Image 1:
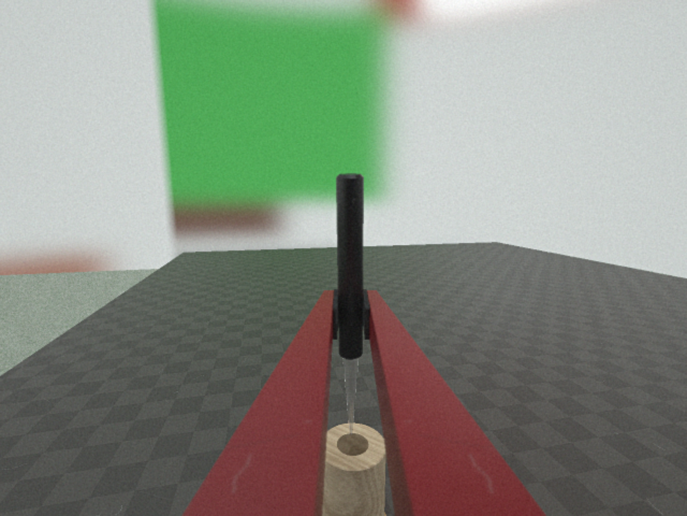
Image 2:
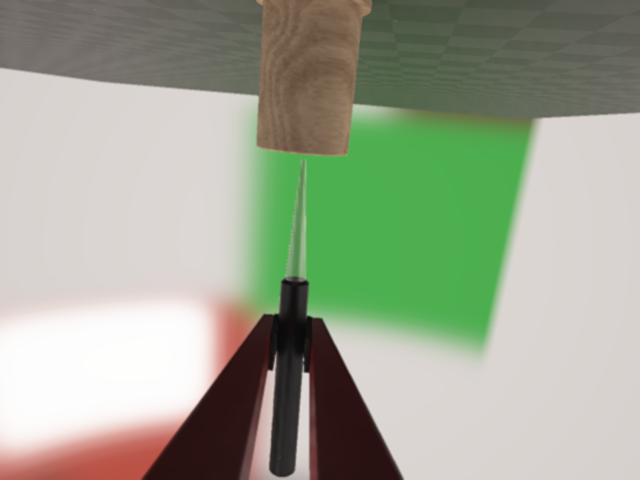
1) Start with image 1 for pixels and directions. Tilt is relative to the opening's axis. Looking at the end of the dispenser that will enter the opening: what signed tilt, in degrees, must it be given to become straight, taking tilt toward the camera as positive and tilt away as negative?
8°

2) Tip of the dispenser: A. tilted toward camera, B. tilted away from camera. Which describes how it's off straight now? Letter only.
B

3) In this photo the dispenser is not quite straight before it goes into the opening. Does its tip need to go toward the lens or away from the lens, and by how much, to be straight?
Toward the lens, 8°

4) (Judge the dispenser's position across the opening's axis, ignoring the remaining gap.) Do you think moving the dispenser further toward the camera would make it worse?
No

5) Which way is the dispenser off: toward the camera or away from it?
Away from the camera, 3 mm.

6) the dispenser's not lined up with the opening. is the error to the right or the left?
to the left
